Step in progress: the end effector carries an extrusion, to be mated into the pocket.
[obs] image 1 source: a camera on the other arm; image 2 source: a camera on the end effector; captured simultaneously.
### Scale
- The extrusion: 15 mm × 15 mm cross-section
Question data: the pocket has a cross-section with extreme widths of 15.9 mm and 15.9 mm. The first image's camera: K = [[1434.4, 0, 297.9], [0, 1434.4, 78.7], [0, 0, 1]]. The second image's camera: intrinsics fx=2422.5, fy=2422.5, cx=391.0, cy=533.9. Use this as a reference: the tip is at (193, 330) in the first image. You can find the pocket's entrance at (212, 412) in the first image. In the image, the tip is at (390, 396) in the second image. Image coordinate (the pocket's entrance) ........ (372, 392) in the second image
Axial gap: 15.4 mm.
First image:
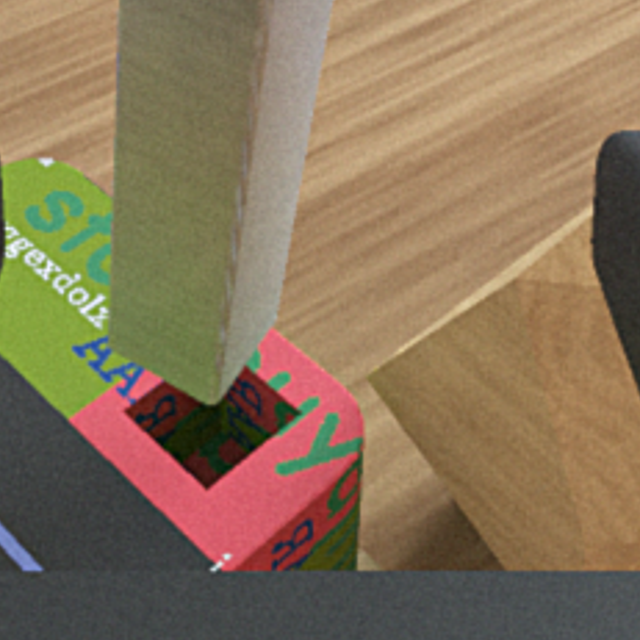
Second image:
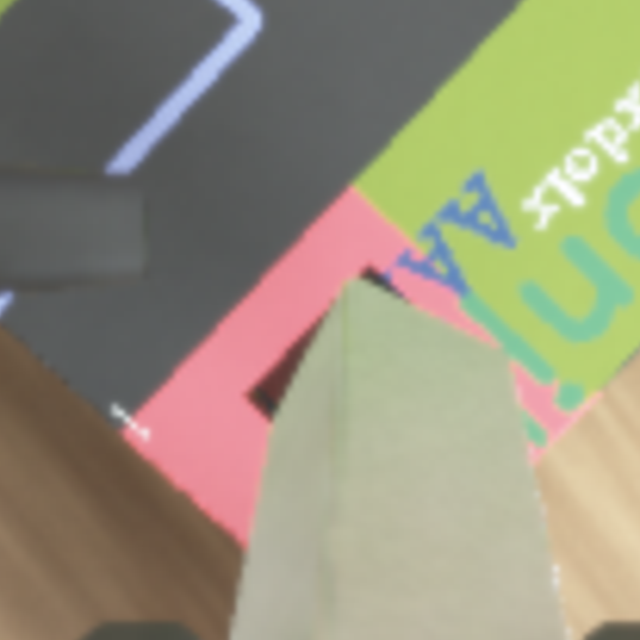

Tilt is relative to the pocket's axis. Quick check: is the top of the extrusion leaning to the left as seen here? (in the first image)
No.
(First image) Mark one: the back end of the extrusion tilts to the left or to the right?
right
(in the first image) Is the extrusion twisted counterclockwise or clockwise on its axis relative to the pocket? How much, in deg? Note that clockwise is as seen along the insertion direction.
17° counterclockwise
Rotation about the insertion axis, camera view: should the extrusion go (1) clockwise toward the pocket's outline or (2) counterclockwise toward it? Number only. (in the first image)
1
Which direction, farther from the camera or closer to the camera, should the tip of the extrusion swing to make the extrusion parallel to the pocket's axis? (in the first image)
closer
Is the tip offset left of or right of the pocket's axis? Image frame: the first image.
left
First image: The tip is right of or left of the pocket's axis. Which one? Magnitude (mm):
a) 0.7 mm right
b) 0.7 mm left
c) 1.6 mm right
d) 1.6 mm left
d
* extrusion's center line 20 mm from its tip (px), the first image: (204, 225)
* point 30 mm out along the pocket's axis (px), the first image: (201, 249)
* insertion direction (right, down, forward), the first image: [0.00, 0.75, 0.66]
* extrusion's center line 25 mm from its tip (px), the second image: (390, 482)
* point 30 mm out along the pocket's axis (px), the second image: (400, 444)
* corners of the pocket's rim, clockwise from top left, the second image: (368, 262), (501, 388), (376, 520), (242, 397)
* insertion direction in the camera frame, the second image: [-0.08, -0.18, 0.98]
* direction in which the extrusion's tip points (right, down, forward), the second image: [0.00, -0.30, 0.95]
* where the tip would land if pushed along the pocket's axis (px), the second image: (376, 373)
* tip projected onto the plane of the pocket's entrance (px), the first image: (199, 409)
